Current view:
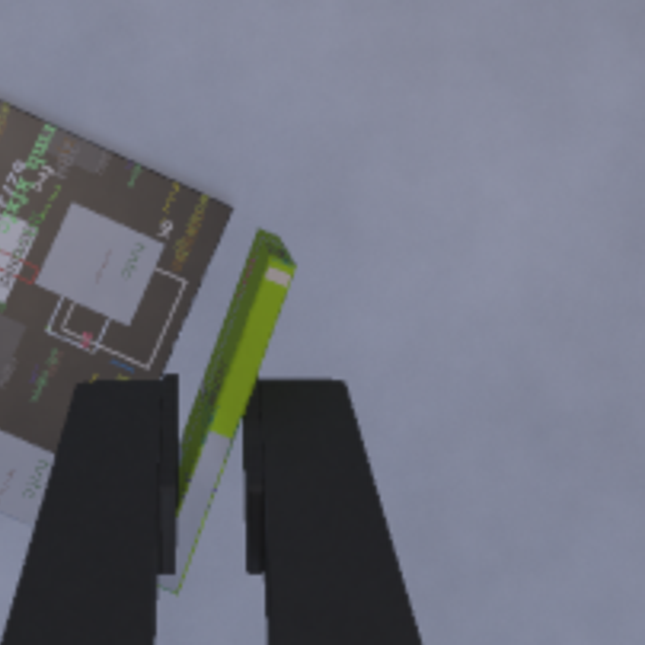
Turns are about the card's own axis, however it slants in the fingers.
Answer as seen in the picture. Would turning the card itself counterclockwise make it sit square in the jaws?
Yes
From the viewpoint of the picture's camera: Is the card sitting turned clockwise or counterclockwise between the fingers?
Clockwise
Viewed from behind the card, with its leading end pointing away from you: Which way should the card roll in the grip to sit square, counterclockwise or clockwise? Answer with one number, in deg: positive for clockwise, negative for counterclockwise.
-21
